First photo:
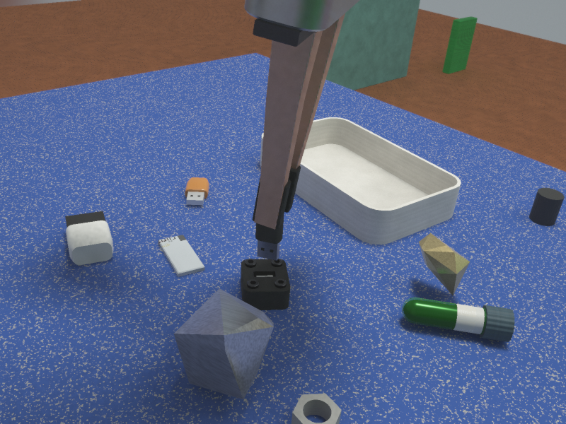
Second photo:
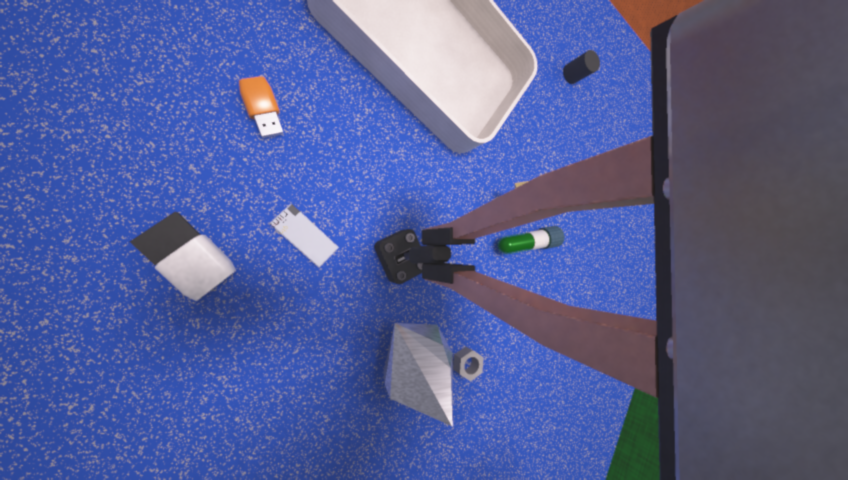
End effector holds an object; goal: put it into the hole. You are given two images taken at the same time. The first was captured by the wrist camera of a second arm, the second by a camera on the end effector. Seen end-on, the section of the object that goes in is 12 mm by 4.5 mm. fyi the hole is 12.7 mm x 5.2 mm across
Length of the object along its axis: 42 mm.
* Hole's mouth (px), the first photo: (264, 274)
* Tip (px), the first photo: (268, 256)
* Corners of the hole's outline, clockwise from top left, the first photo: (253, 271), (274, 271), (275, 276), (253, 277)
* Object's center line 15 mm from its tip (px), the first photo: (269, 233)
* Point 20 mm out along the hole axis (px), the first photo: (266, 245)
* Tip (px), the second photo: (413, 256)
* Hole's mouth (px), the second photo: (404, 256)
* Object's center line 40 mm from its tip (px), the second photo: (440, 253)
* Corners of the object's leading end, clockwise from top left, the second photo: (403, 252), (422, 252), (422, 259), (404, 259)
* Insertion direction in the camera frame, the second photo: [-0.39, 0.02, 0.92]
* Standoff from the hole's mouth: 12.3 mm
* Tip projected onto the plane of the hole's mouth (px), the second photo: (406, 255)
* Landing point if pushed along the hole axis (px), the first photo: (266, 274)
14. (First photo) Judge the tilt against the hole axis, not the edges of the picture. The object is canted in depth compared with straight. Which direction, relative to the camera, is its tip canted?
Toward the camera
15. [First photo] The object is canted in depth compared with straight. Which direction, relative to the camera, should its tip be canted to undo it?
Away from the camera
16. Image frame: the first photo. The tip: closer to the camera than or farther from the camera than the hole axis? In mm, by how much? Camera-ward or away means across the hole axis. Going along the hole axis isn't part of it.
Farther, 0.2 mm
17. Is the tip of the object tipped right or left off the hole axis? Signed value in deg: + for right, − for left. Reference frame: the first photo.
1
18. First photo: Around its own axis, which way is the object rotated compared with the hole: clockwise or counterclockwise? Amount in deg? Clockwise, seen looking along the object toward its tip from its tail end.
Clockwise, 24°
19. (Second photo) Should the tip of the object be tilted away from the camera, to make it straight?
No
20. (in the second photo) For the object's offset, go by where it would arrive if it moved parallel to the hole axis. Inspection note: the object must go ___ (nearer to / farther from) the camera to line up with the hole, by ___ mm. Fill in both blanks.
Nearer to, 1.2 mm
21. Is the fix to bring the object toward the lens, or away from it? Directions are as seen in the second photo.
Toward the lens, 1.2 mm.
